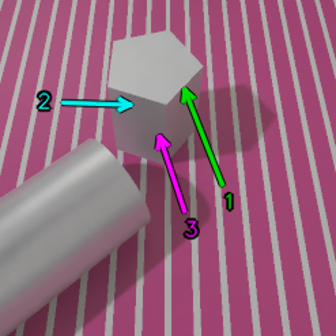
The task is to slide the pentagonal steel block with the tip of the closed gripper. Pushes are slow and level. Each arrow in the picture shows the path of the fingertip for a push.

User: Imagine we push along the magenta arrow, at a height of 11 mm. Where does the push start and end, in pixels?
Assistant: From (184, 211) to (159, 136)

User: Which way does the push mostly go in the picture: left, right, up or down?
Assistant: up

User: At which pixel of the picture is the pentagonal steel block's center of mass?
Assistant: (152, 100)

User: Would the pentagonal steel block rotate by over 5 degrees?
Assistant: No.
